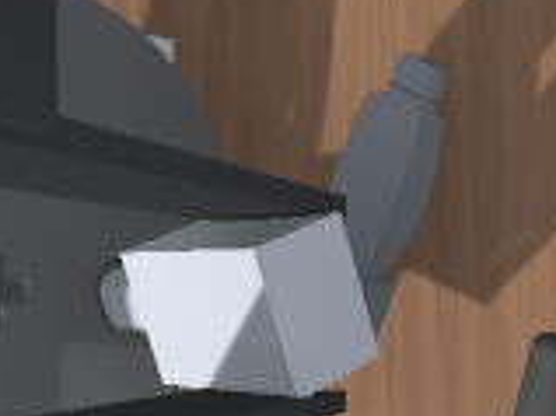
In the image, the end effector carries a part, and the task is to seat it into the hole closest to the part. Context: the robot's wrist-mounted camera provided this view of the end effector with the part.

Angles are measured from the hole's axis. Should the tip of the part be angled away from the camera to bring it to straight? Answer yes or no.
no
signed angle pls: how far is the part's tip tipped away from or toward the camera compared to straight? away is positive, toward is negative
+4°
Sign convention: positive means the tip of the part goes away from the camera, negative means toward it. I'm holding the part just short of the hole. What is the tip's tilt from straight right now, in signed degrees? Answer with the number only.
4
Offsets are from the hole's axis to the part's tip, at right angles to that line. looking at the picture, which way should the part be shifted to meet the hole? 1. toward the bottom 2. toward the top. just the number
2
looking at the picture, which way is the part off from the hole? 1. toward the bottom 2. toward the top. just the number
1
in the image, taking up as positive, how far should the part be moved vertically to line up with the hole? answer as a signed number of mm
+1.2 mm
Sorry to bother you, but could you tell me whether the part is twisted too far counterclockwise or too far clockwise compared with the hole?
Counterclockwise
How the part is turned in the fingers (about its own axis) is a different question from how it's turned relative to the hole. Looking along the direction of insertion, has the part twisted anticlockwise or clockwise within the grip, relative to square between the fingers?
anticlockwise
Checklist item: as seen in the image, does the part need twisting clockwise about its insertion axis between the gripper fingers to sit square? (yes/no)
Yes
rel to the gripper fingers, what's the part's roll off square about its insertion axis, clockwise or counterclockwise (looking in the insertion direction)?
counterclockwise
